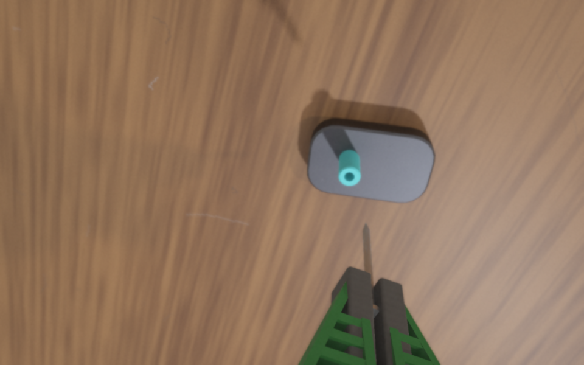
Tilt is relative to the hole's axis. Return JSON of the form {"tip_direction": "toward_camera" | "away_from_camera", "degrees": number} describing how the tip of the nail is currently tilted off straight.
{"tip_direction": "toward_camera", "degrees": 4}
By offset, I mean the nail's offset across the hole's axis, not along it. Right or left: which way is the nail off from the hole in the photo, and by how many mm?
Right, 4 mm
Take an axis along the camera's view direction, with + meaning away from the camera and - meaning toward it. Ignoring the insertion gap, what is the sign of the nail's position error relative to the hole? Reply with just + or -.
+
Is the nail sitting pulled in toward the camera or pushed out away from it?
Pushed out away from the camera, 3 mm.
